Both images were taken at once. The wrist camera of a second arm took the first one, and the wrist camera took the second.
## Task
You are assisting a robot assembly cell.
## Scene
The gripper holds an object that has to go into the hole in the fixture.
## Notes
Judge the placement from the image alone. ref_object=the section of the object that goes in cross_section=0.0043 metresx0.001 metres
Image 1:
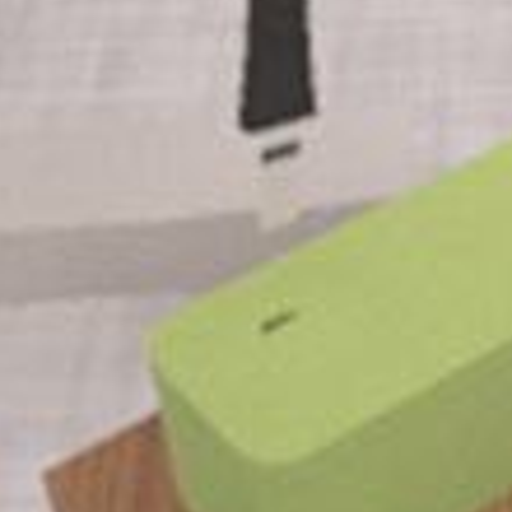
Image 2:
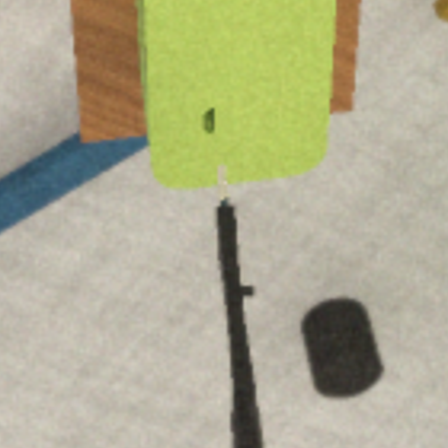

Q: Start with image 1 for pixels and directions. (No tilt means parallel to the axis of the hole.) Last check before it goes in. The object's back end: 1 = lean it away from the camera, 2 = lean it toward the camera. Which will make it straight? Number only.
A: 2
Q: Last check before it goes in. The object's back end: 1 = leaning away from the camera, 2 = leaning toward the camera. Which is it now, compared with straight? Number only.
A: 1
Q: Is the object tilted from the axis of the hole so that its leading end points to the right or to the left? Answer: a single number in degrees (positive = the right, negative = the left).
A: -7
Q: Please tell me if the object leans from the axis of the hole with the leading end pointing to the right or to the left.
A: Left
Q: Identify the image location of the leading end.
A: (277, 222)
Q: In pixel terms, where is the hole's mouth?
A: (277, 321)
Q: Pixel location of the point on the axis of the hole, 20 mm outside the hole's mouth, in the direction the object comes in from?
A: (252, 165)
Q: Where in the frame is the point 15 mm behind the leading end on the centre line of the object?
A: (277, 82)
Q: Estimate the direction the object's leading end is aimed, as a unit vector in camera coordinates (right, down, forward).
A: [-0.04, 0.86, 0.52]
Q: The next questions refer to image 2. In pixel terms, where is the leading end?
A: (221, 177)
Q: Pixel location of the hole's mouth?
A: (209, 121)
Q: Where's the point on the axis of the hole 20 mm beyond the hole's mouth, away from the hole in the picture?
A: (229, 233)
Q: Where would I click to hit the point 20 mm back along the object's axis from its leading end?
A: (231, 282)
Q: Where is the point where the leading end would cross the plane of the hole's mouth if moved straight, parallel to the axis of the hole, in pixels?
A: (209, 112)
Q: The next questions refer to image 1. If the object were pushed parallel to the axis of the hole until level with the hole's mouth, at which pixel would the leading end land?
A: (291, 314)
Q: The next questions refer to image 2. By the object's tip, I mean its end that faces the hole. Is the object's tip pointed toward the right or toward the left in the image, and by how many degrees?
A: Toward the right, 3°
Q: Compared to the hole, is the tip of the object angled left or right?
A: Right.
